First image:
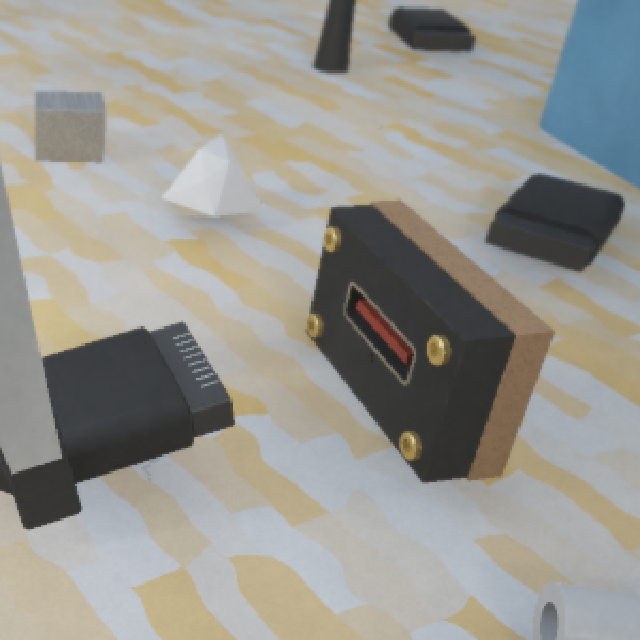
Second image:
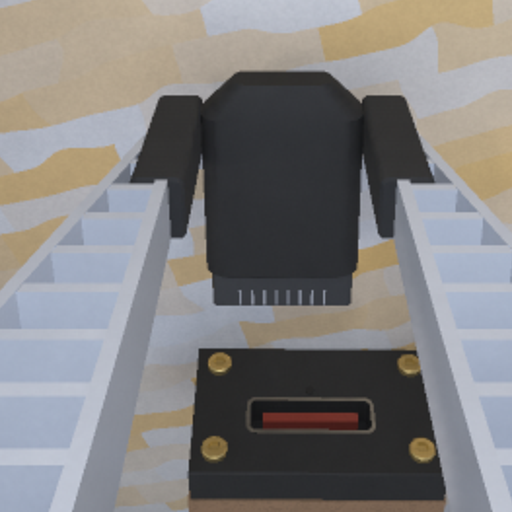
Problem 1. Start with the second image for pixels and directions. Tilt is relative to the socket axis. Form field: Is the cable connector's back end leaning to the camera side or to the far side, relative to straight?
The back end leans 14° to the far side.
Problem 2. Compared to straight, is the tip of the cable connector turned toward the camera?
Yes
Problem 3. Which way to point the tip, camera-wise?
Away from the camera.
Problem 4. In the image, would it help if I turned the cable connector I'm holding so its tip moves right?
No
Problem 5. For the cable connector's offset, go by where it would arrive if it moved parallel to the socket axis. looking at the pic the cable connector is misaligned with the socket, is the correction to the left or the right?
to the right
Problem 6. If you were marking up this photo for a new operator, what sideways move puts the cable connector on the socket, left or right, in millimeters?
Right, 7.5 mm
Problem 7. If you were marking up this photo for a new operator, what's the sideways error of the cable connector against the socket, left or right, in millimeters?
Left, 7.5 mm
